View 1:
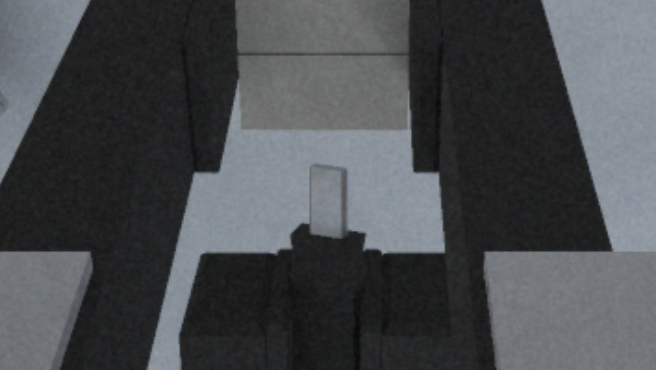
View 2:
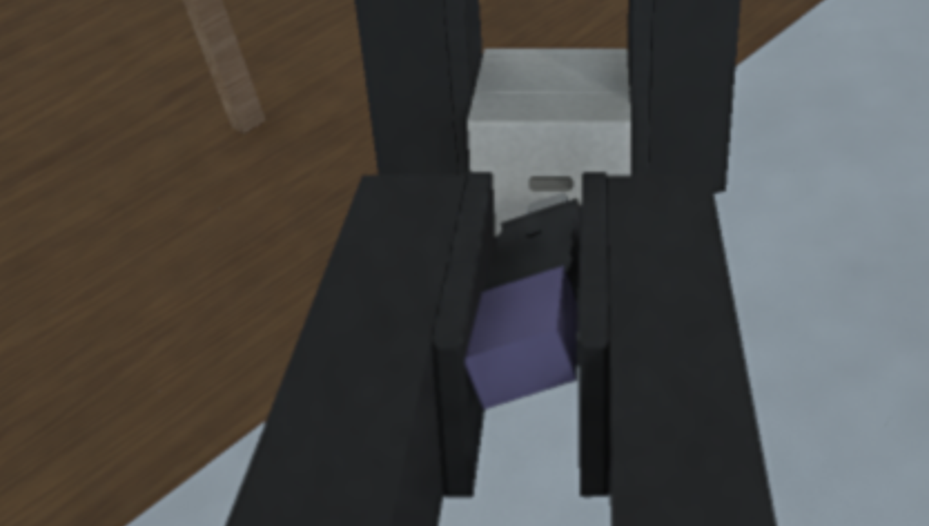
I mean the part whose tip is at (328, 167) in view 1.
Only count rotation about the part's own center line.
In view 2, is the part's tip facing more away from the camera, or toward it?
Away
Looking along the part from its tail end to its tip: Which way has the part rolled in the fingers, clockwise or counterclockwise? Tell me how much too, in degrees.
19.0° counterclockwise
